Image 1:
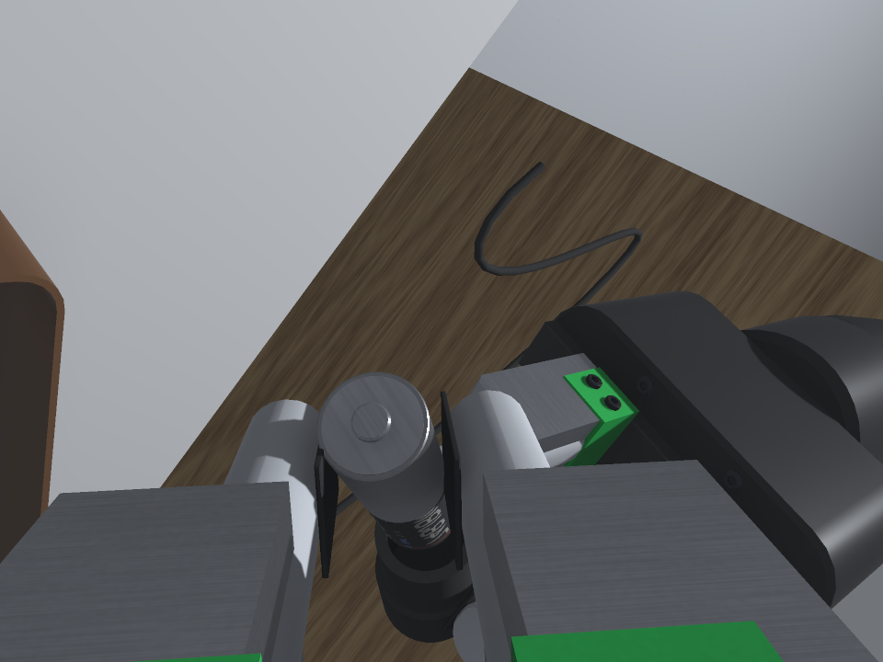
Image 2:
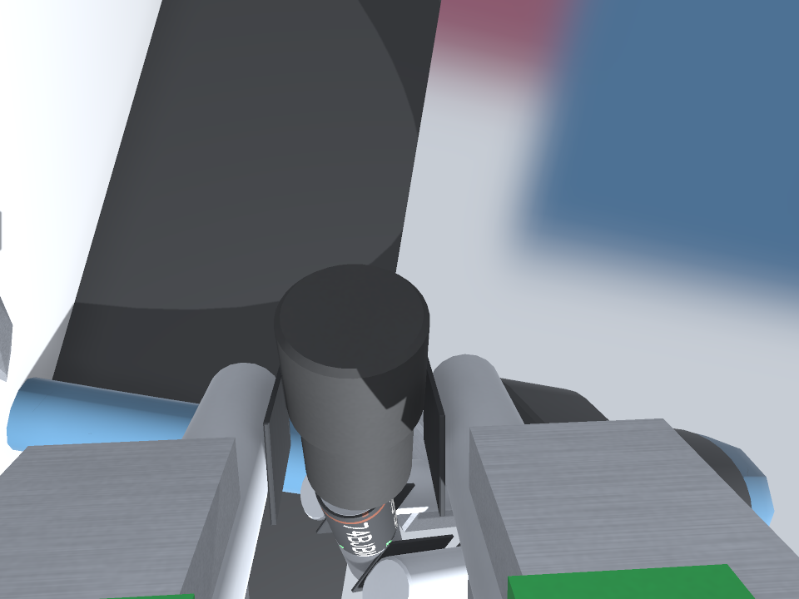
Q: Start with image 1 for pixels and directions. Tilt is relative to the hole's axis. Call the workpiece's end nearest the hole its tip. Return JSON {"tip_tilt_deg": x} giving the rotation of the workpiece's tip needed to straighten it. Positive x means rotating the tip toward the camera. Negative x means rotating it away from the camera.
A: {"tip_tilt_deg": 9}
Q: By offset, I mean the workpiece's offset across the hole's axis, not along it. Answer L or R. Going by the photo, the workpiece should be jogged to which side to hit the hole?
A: R
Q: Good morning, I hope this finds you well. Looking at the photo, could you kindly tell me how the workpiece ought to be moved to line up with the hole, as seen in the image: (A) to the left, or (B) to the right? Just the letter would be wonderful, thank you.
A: B
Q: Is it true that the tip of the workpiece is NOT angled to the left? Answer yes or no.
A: yes
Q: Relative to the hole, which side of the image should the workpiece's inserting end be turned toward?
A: Left
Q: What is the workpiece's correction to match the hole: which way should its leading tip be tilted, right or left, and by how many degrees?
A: Left, 5 degrees
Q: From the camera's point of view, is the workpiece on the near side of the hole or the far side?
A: The far side.
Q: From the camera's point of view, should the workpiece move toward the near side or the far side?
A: Toward the near side.
